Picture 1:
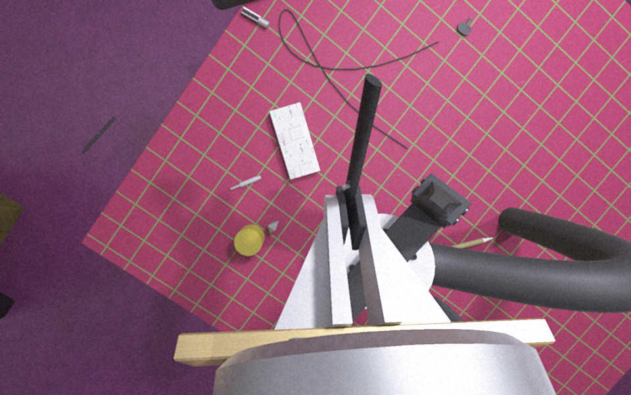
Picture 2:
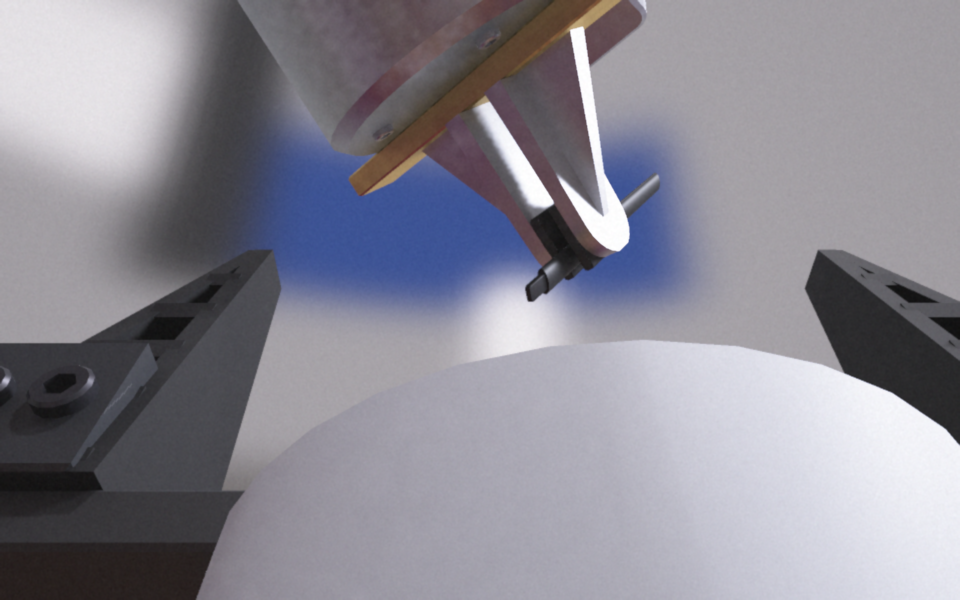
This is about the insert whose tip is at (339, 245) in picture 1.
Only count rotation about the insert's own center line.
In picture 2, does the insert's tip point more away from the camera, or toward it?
toward

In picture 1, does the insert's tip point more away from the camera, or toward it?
away

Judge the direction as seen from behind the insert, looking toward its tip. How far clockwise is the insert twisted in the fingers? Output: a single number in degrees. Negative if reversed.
-25
